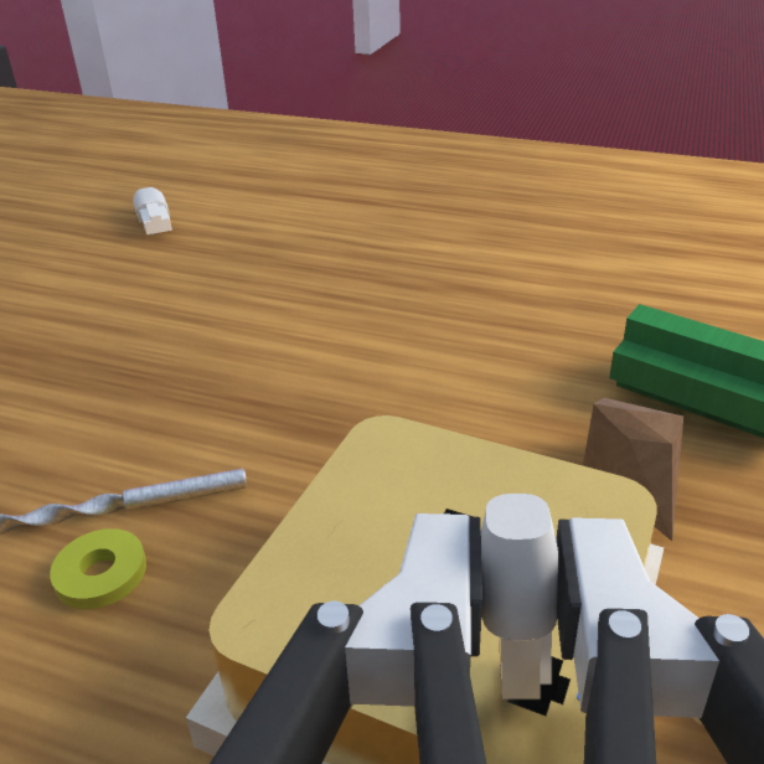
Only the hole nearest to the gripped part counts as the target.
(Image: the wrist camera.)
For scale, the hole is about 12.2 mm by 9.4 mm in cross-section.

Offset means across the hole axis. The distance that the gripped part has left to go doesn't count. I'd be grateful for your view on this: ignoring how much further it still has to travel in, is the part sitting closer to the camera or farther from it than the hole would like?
closer
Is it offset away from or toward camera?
Toward
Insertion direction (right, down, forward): [0.01, 0.84, 0.55]
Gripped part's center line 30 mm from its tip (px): (518, 541)
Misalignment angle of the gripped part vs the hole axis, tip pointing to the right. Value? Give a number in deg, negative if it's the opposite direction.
4.4
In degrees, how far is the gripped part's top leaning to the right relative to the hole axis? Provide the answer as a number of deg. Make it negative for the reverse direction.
-4.4
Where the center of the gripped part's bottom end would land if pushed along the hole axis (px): (517, 684)
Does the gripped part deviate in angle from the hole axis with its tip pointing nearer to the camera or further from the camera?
Nearer
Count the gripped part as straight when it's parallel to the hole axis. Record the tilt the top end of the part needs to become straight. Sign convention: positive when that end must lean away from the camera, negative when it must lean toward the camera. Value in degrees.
-7.6°
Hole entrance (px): (536, 680)
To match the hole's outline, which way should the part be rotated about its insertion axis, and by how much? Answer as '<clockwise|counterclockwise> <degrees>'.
clockwise 20.5
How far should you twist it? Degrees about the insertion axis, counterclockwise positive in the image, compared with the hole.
-20.5
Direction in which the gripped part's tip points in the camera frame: [0.06, 0.90, 0.42]
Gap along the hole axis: 3.4 mm
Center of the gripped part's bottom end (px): (519, 673)
